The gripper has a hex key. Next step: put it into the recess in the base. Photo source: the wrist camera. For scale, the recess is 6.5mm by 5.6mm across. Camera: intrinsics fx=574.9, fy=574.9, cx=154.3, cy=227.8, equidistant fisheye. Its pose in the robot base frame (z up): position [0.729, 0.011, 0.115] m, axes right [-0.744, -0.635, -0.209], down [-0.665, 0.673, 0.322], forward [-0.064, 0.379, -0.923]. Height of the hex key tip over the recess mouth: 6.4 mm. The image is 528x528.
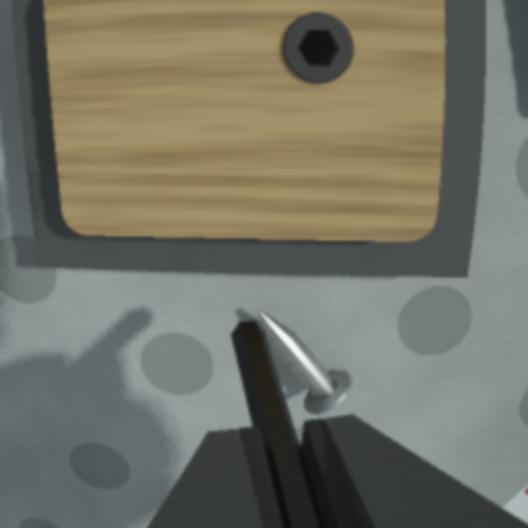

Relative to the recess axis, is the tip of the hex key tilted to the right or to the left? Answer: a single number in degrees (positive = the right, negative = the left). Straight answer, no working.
-13.5

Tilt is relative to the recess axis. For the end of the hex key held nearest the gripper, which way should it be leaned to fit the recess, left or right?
left

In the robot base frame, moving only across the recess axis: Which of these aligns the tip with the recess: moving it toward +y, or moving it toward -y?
-y

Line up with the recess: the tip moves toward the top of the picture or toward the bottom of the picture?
Up

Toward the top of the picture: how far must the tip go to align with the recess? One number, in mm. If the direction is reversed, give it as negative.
45.2

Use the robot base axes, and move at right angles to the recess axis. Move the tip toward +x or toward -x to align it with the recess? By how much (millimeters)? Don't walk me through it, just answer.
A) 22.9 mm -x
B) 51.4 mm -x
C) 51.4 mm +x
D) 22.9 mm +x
D

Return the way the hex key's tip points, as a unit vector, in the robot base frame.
[0.23, 0.08, -0.97]

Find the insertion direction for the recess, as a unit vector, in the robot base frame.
[0.00, 0.00, -1.00]

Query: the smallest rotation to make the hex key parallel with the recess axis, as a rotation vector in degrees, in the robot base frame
[-5, 14, 0]

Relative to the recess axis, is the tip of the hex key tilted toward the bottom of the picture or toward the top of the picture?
Up

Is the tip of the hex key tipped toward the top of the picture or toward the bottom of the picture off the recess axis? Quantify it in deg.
Up, 5.0°
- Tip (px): (246, 331)
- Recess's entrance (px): (318, 48)
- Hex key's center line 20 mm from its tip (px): (269, 414)
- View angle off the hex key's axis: 36.2°
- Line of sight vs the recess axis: 4.1°
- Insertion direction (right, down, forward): [0.21, -0.32, 0.92]
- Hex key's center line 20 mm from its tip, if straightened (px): (236, 403)
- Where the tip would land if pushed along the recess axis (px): (249, 314)
